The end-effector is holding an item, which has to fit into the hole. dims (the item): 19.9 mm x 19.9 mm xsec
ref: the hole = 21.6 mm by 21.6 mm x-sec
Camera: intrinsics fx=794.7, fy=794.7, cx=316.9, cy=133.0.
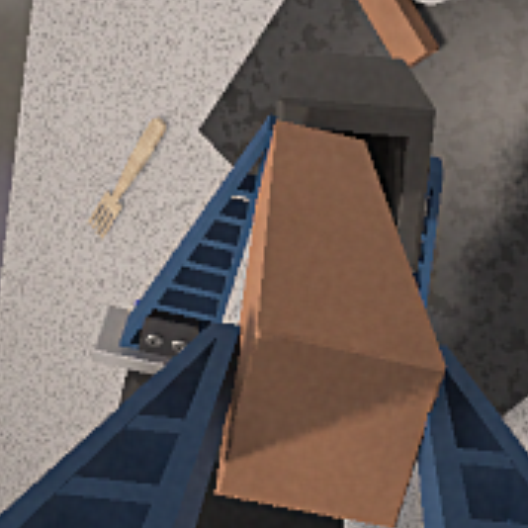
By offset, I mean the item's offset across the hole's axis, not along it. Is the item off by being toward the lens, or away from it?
Toward the lens, 3.0 mm.

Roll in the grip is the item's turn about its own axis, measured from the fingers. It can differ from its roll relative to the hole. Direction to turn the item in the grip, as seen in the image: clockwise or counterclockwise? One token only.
counterclockwise

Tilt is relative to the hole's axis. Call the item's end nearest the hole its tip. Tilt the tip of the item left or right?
Right

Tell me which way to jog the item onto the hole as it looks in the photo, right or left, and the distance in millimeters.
Right, 10.2 millimeters

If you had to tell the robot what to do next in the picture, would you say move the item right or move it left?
I'd say move it right.

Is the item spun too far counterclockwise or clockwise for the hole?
Clockwise

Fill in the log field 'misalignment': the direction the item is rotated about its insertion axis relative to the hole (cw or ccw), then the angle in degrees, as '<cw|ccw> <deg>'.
cw 9
